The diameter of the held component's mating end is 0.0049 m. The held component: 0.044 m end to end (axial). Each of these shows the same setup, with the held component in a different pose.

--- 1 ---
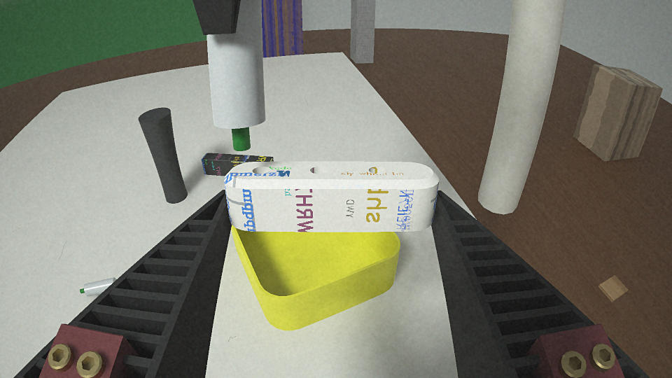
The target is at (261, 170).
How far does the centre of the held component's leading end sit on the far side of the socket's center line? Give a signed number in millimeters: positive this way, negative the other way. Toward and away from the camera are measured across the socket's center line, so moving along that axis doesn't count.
-3.5
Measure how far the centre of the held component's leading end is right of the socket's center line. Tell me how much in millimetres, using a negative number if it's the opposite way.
-5.0
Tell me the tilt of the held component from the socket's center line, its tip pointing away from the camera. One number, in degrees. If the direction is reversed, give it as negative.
0

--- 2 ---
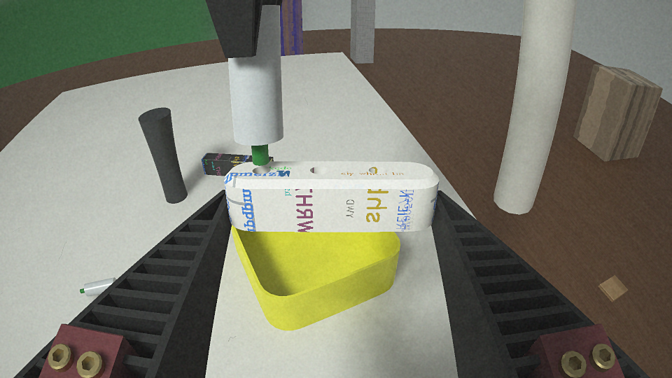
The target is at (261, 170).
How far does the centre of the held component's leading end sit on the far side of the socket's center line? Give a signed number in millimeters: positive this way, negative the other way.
0.0
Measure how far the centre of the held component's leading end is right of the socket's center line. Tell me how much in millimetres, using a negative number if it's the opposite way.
0.0
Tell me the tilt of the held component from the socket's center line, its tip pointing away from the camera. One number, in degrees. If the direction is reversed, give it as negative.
0

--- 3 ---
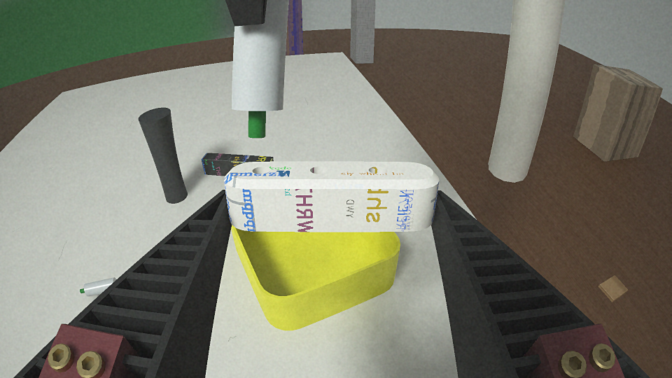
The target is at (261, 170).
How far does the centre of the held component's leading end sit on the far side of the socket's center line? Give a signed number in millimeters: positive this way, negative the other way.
-2.9
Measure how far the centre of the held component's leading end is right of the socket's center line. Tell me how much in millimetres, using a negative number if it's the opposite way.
-0.6
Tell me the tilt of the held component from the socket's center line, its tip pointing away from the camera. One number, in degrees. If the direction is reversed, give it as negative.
-8

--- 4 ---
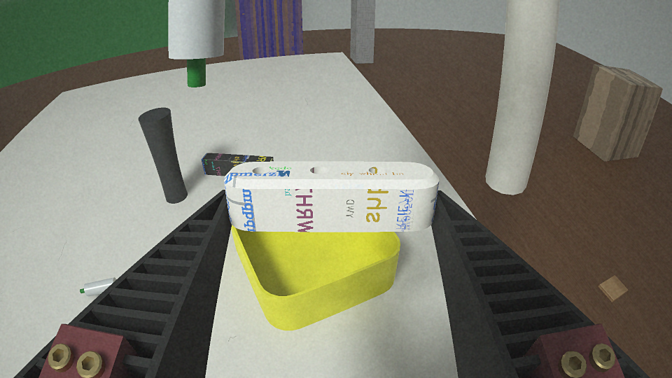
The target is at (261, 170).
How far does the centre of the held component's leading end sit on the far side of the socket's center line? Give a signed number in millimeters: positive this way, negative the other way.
-4.1
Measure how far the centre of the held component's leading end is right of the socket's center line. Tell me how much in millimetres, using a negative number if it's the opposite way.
-15.8
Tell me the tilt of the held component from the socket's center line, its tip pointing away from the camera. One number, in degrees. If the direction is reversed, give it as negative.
2

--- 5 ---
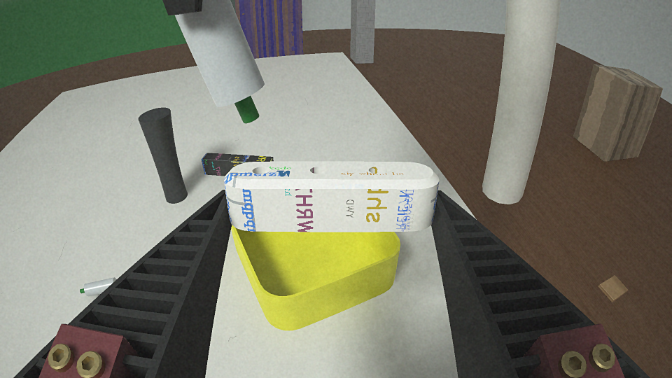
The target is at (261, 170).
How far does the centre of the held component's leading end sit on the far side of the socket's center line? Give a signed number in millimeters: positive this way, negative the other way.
-2.7
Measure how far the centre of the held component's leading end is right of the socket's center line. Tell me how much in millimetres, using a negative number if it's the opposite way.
-1.7
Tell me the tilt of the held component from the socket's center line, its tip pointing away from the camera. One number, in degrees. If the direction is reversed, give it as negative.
4

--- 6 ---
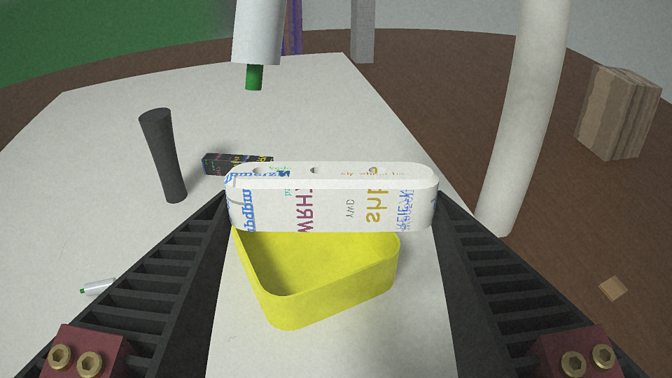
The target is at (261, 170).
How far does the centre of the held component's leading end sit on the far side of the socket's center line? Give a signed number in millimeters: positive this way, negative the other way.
6.4
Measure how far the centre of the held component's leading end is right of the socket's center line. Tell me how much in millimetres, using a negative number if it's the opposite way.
-0.8
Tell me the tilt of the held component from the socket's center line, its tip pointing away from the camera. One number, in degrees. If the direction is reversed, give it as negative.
-3

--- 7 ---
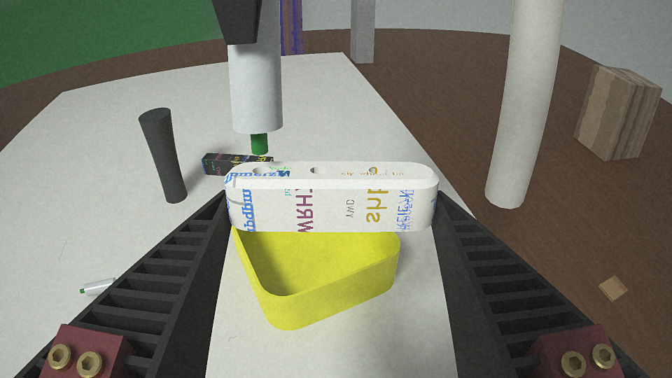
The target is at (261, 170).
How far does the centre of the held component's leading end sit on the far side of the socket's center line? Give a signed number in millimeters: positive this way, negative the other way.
0.0
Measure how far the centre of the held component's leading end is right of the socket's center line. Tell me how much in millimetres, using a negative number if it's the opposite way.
0.0
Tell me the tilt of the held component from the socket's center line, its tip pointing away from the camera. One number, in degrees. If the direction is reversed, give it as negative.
0

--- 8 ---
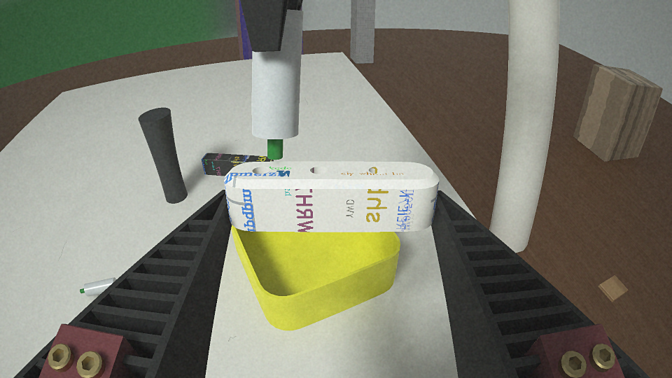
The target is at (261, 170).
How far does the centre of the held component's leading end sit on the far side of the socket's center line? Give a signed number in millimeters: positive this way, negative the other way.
6.3
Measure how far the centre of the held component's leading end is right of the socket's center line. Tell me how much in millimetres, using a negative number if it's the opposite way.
4.4
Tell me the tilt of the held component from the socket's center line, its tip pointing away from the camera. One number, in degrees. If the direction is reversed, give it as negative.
-2
